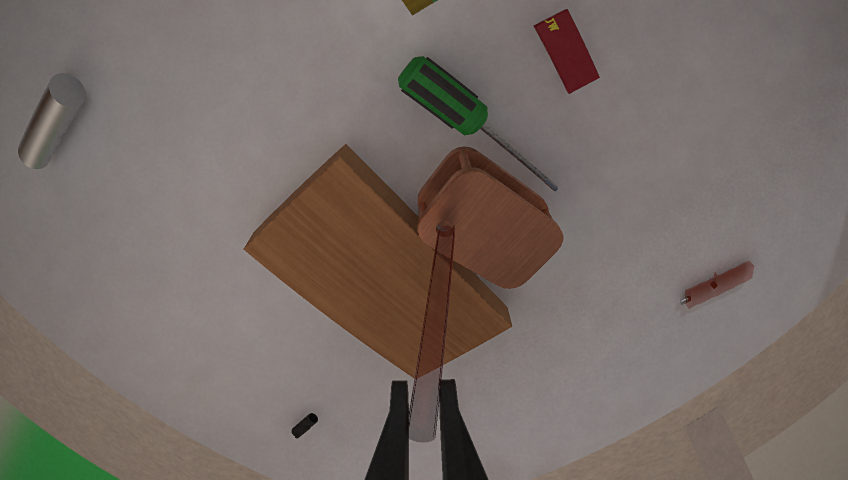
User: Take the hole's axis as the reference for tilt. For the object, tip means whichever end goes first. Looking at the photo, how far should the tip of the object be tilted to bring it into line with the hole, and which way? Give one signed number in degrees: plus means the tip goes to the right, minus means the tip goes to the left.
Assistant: -7°
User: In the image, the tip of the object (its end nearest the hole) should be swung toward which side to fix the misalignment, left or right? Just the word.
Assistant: left
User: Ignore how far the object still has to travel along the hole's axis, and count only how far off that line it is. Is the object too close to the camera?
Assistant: Yes.
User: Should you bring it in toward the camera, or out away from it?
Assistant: Out away from it
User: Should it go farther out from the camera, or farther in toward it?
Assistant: Farther out from the camera, 1.7 mm.
